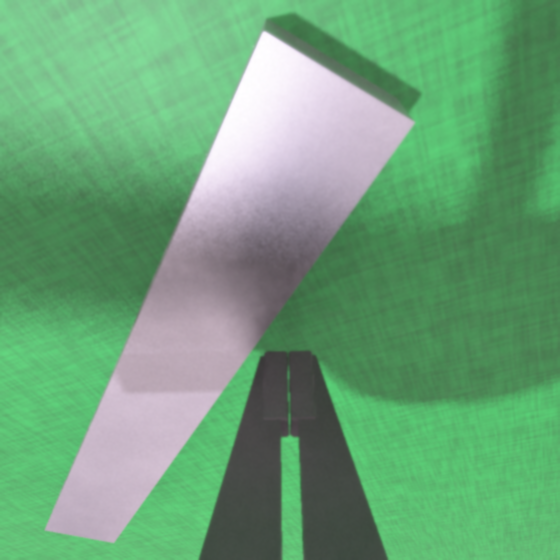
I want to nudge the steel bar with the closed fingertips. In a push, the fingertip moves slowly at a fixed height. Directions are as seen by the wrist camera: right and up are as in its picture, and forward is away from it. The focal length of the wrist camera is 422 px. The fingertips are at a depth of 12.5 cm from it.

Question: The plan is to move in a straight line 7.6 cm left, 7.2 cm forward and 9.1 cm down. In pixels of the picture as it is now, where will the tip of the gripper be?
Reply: (123, 526)

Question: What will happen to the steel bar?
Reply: It slides along with almost no turn.
